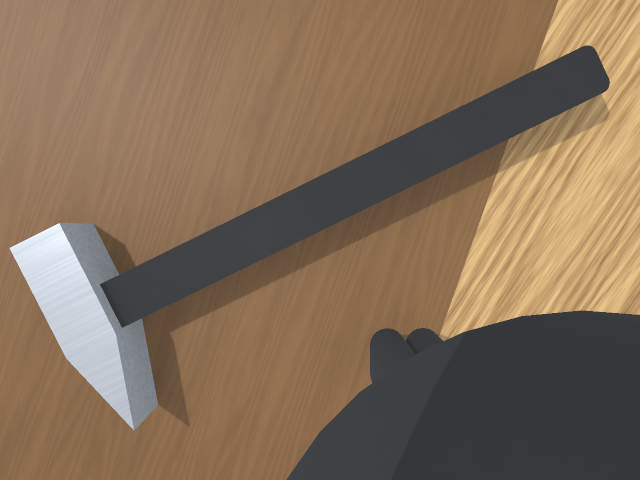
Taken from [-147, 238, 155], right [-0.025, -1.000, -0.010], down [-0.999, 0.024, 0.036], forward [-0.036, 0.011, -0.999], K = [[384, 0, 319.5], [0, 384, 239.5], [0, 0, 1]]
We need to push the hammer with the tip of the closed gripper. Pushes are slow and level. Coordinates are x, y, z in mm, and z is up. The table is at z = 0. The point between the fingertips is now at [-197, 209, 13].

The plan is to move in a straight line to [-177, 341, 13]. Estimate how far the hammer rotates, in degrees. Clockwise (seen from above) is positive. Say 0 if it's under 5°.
21

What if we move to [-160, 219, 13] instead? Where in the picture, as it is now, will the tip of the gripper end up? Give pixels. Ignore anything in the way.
[375, 258]
